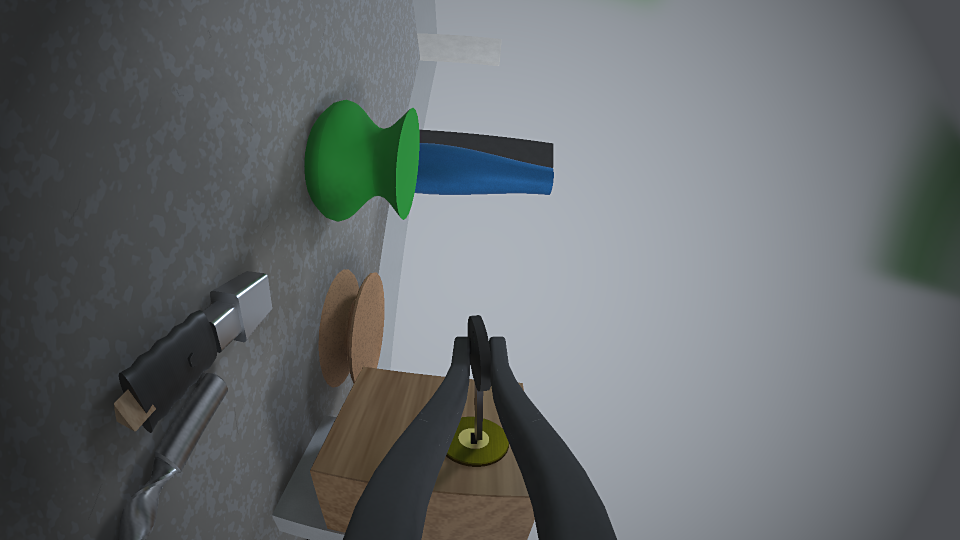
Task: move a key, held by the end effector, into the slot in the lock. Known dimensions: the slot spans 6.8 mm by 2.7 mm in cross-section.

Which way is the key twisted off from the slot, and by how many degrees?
Counterclockwise, 12°

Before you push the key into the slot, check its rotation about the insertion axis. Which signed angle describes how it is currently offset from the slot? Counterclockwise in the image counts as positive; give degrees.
+12°

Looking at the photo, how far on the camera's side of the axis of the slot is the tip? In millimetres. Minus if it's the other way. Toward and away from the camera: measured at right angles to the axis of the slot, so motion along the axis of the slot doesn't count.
0.2

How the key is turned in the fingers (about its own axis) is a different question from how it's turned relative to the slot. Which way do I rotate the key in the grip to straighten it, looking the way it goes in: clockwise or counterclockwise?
clockwise

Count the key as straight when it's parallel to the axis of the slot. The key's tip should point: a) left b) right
a

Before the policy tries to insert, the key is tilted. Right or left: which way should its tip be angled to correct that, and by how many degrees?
Left, 4 degrees

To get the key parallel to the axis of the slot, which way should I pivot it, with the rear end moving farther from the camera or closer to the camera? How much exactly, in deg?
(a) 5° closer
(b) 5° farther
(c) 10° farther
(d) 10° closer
c

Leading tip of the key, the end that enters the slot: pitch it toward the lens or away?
Toward the lens
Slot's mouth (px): (473, 438)
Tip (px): (478, 438)
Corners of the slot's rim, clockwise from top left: (470, 432), (477, 432), (477, 444), (470, 443)
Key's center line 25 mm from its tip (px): (478, 396)
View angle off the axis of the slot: 47°
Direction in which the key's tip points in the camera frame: [-0.01, 0.89, 0.45]

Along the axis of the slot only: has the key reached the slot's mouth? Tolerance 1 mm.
Yes
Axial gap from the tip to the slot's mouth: 0.4 mm
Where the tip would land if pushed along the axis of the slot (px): (477, 439)
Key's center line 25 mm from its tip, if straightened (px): (484, 389)
